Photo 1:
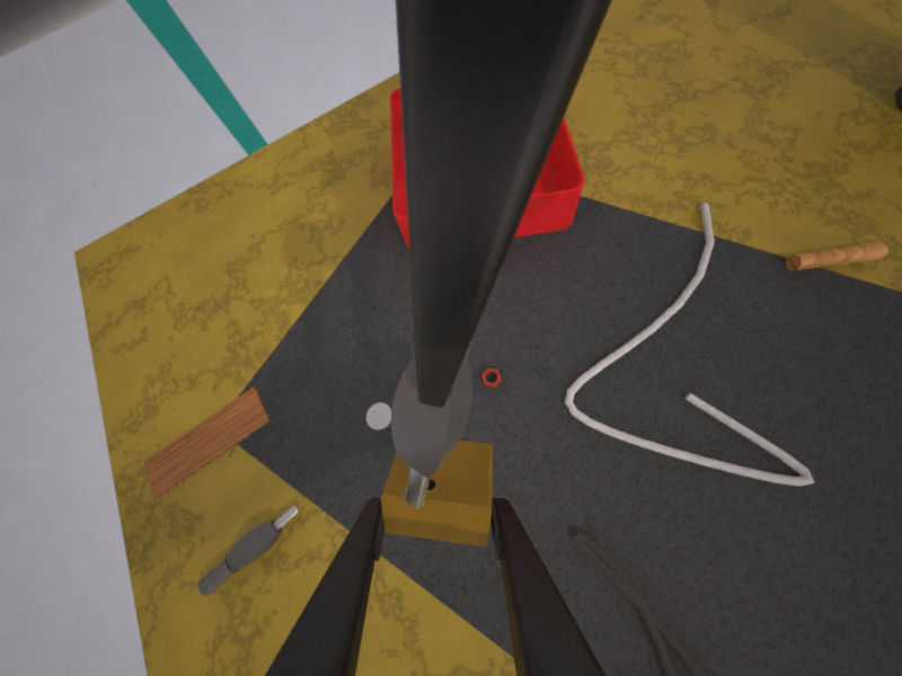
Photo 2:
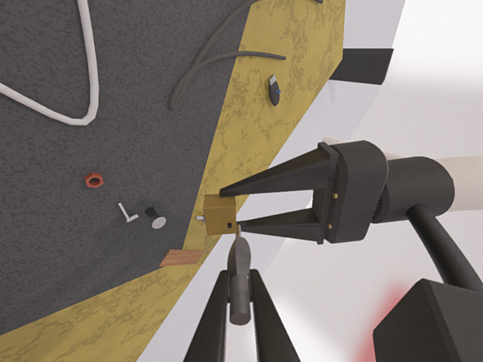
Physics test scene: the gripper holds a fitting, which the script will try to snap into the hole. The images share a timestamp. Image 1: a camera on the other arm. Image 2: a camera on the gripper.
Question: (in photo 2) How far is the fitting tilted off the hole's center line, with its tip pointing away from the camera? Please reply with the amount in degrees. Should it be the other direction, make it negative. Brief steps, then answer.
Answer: If it were straight, the fitting would be seen about 48° from end-on
It's seen about 39° from end-on
Its back end leans 48 - 39 = 9° toward the camera, so its tip points away from the camera
Final answer: 9

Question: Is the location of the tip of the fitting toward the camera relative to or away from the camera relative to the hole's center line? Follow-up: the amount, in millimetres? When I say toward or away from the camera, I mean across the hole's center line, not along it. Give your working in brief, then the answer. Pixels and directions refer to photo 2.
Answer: Photo 2: tip at (238, 226), hole at (229, 225)
Photo 1: tip at (413, 503), hole at (424, 483)
Let g be the gap along the axis, d the offset away from photo 2's camera, and s the offset to the right in photo 2
s ≈ 7.5 mm
In photo 2 it looks 1.4 mm out along the axis: 0.73 g + 0.68 d - 0.02 s = 1.4
In photo 1 it looks -3.3 mm across the axis (right is positive): -0.98 d - 0.21 s = -3.3
Solving: g = 0.5 mm, d = 1.8 mm
Final answer: away, 1.8 mm

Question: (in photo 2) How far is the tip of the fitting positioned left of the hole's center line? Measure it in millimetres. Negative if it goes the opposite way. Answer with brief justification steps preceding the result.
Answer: Tip at (238, 226), hole at (229, 225)
Gap along the axis ≈ 0.5 mm
Pushed straight in, it lands at (238, 226)
Its miss has a component of 8.4 px right
Scale that way ≈ 1.13 px/mm
Offset = 8.4 / 1.13 = 7.4 mm
Final answer: -7.4

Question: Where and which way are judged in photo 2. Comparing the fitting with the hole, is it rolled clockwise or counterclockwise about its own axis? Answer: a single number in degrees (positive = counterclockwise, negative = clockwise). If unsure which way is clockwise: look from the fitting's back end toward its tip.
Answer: -24

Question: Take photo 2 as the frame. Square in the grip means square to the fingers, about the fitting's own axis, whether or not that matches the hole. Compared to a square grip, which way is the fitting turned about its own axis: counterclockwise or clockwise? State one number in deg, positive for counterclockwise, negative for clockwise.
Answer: -24

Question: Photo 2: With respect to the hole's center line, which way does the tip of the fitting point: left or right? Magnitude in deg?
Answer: right, 2 degrees
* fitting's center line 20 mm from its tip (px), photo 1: (423, 455)
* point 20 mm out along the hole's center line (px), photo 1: (423, 437)
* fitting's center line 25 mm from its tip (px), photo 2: (238, 247)
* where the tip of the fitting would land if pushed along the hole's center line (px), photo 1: (414, 504)

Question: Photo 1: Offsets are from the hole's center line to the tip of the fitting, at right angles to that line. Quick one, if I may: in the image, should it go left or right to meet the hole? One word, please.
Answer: right
